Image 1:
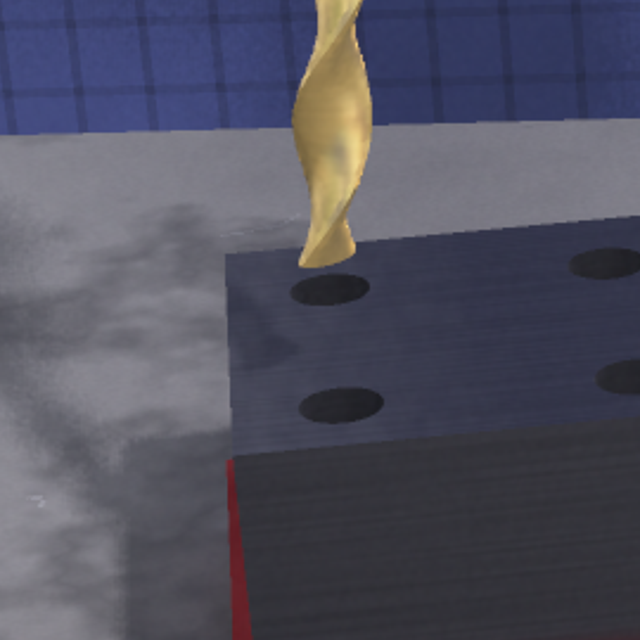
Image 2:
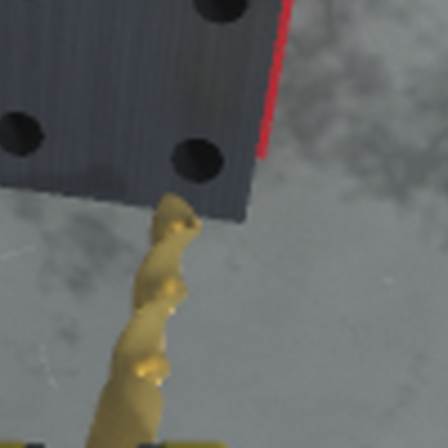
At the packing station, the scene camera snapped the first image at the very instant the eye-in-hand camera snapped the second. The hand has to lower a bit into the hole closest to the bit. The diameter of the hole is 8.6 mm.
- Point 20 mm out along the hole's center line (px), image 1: (323, 220)
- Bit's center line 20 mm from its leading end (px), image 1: (334, 64)
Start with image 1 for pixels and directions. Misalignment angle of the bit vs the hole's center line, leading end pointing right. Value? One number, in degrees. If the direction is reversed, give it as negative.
-7
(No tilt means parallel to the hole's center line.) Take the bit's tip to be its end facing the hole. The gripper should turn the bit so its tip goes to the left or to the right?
So the tip goes to the right.
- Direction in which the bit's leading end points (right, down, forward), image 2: [0.16, -0.65, 0.75]
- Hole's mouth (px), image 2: (197, 160)
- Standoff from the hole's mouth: 16 mm
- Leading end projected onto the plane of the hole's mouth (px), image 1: (341, 401)
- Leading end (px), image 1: (327, 256)
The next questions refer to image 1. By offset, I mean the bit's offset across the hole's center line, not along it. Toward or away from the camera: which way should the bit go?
Toward the camera
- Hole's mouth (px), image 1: (341, 405)
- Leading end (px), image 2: (180, 212)
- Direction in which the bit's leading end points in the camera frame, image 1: [-0.06, 0.92, 0.38]
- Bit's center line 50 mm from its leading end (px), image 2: (133, 393)
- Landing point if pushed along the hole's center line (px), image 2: (191, 159)
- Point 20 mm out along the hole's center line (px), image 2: (183, 229)
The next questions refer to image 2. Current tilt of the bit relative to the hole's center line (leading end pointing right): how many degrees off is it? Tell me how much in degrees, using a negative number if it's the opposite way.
1
